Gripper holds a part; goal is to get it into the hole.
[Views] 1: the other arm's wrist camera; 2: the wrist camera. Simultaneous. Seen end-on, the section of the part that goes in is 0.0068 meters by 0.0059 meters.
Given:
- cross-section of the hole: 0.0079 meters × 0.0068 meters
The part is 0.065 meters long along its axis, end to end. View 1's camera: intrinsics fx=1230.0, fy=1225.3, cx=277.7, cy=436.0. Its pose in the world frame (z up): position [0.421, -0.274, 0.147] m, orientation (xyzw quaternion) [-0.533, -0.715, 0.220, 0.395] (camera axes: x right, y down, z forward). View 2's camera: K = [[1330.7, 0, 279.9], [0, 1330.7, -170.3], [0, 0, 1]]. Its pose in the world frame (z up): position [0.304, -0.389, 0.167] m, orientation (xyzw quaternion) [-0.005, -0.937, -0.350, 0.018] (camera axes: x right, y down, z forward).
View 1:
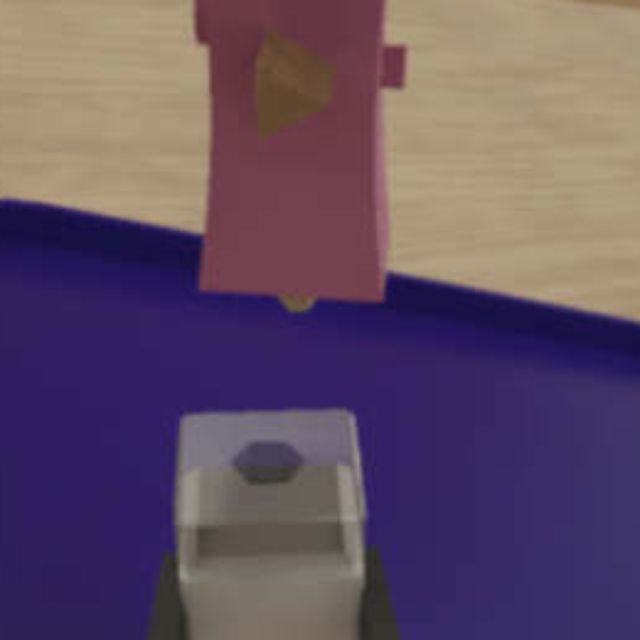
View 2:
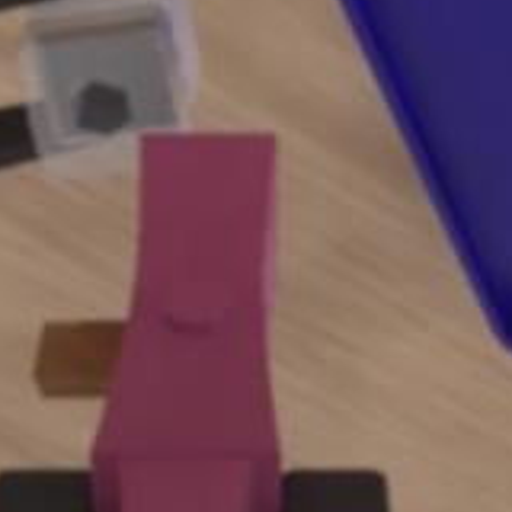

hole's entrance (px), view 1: (268, 462)
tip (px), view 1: (297, 305)
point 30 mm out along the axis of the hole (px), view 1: (260, 203)
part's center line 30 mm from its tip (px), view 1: (300, 26)
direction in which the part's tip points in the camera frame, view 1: [0.00, 0.79, 0.61]
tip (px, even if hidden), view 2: (212, 174)
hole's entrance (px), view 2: (100, 109)
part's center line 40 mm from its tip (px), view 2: (193, 465)
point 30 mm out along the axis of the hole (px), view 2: (58, 278)
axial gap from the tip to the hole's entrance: 10.6 mm
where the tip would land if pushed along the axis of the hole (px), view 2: (217, 121)
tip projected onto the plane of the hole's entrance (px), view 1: (298, 384)
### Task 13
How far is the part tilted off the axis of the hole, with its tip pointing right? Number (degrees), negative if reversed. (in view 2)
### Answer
-1
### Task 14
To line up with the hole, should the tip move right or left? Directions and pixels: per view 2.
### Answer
left
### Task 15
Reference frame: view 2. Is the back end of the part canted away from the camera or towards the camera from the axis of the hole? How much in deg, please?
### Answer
away, 1°
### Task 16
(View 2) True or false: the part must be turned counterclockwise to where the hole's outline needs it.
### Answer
True
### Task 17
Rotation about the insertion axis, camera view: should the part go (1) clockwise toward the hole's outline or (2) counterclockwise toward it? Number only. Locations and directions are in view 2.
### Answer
2
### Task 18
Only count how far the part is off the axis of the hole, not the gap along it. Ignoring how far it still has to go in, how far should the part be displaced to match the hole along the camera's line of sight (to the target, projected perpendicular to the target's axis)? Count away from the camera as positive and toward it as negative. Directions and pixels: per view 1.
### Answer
-13.5 mm
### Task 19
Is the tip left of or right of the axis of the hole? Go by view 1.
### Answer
right
